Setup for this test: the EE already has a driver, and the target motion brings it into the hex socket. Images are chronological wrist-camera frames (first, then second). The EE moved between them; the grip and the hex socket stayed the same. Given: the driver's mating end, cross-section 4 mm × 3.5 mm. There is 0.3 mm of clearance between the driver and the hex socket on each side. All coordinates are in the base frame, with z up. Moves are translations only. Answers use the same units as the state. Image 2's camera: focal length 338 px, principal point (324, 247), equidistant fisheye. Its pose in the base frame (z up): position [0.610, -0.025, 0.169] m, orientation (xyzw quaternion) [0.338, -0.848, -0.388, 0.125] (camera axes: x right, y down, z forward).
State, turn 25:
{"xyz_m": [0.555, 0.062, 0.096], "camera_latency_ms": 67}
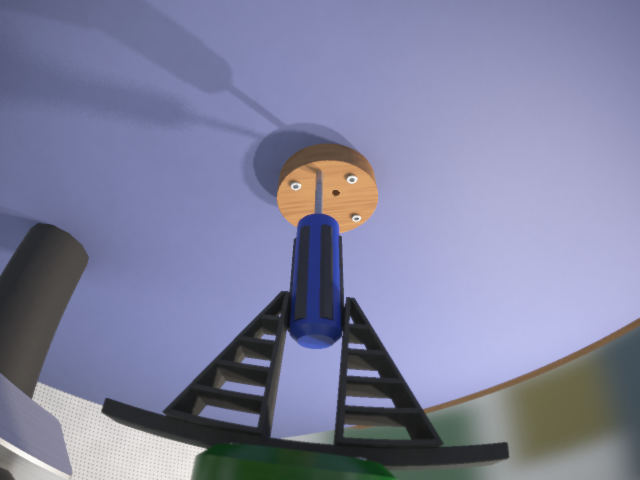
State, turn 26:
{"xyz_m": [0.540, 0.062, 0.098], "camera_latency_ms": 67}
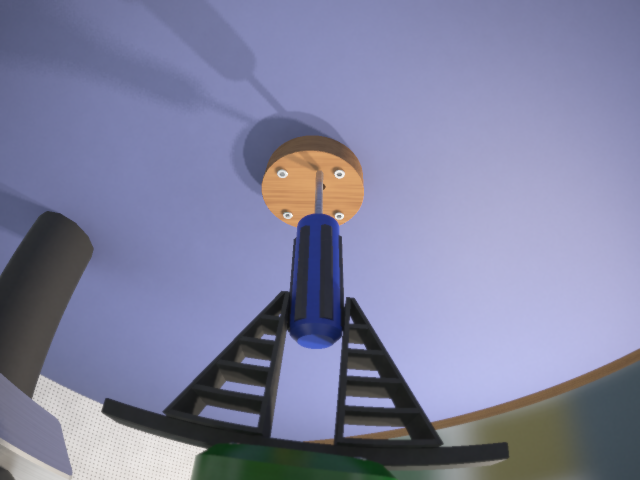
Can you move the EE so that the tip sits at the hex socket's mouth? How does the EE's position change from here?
[-0.008, 0.008, -0.002]
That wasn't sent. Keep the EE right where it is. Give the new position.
[0.540, 0.062, 0.098]
